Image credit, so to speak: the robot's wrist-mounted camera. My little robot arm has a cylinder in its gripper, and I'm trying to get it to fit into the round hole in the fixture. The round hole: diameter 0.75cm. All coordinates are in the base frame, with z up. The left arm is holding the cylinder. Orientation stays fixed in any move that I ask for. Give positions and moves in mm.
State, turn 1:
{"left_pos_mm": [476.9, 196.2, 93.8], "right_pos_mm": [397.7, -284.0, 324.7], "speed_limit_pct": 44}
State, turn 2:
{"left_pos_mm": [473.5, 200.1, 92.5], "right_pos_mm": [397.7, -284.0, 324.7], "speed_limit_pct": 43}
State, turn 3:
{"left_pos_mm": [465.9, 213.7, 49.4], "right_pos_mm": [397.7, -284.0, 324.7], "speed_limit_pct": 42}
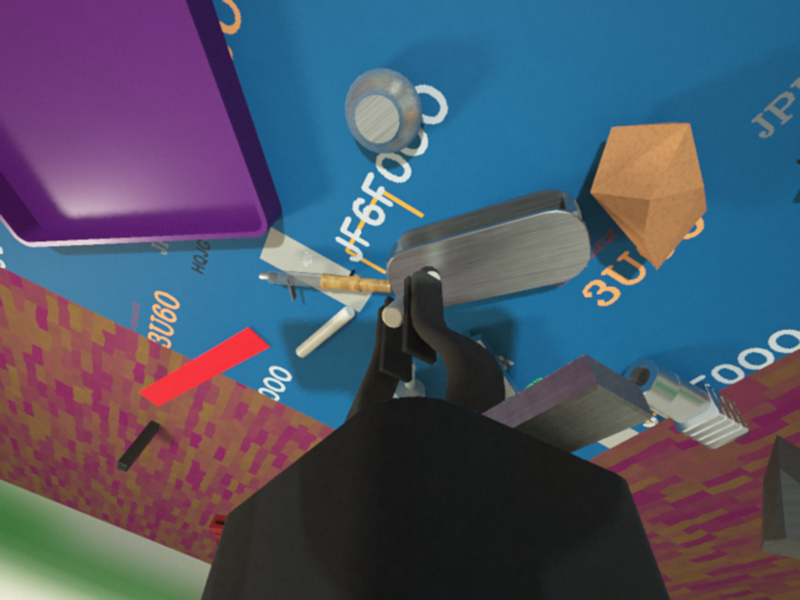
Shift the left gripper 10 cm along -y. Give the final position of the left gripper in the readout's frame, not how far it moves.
[465.9, 113.7, 49.4]
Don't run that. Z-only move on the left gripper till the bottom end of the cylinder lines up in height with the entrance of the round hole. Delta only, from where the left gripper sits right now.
[0.0, 0.0, -2.0]
